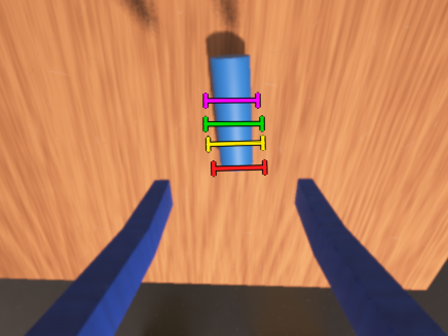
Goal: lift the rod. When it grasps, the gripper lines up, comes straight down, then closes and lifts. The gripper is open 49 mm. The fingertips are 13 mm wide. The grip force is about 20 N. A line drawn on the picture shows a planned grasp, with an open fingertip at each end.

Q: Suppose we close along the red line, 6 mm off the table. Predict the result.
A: The fingers miss it, and close on air.
